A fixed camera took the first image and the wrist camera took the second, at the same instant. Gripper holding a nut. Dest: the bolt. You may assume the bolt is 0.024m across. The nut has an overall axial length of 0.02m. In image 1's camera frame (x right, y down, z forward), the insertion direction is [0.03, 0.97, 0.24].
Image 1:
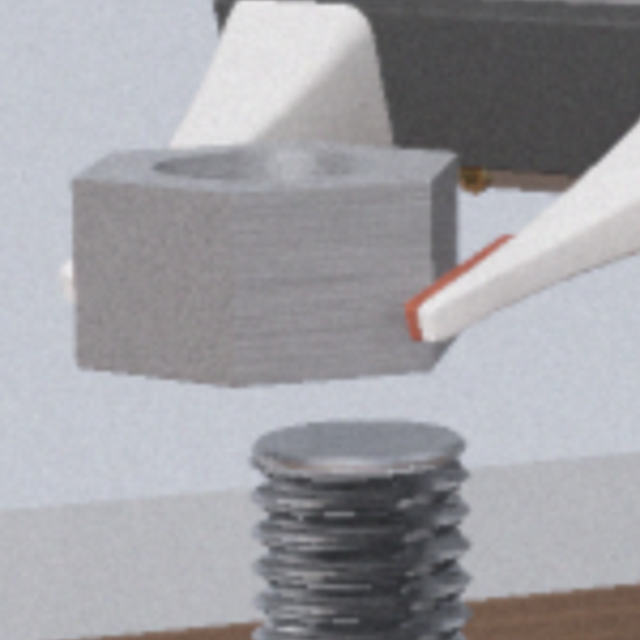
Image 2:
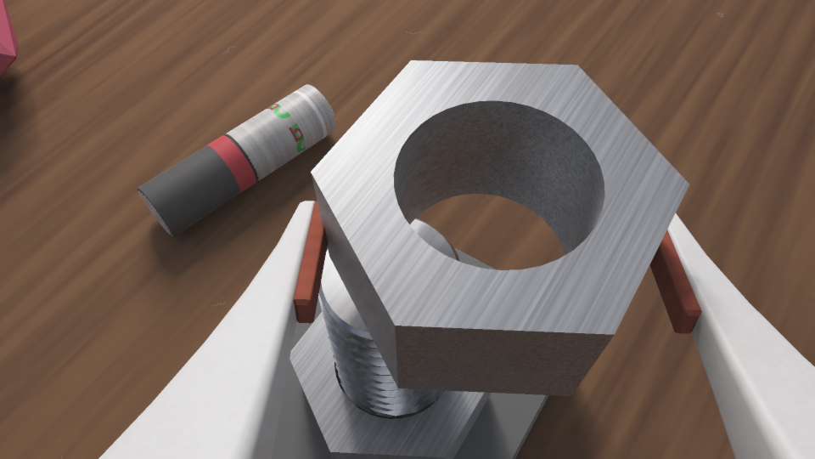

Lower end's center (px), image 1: (270, 353)
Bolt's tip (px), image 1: (358, 438)
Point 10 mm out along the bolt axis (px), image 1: (356, 346)
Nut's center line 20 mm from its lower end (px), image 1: (267, 169)
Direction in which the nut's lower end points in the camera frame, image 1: [0.02, 0.97, 0.24]
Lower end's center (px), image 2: (481, 263)
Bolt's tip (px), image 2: (389, 271)
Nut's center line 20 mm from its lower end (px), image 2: (497, 180)
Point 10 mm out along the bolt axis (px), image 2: (387, 237)
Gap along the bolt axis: 8 mm
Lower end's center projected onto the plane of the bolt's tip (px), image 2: (476, 287)
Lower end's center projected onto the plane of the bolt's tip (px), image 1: (272, 422)
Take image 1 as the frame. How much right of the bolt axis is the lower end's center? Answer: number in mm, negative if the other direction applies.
-9
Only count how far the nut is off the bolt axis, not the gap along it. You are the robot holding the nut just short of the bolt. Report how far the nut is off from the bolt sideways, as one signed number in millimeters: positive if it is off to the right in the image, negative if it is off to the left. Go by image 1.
-9 mm
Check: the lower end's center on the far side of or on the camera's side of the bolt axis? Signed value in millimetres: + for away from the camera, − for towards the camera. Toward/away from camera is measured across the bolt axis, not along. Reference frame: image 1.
10
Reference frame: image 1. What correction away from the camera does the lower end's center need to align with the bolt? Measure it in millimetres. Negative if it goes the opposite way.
-10
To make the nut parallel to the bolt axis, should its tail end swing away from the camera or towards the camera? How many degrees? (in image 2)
Away, 1°
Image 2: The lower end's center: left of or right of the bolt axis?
Right
